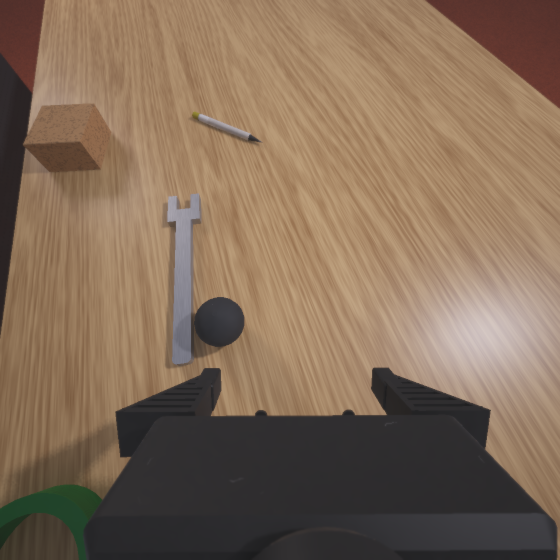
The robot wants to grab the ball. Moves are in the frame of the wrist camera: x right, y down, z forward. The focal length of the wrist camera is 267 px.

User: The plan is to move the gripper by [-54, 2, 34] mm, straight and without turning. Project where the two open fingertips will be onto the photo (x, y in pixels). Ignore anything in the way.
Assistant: [155, 364] and [278, 363]

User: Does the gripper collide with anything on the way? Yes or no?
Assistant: No

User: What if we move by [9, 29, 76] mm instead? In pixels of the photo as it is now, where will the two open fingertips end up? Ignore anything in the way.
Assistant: [251, 380] and [351, 380]

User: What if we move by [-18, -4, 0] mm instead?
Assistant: [190, 371] and [340, 371]

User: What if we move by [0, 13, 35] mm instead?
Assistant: [232, 379] and [354, 379]

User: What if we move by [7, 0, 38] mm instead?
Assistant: [242, 359] and [362, 359]
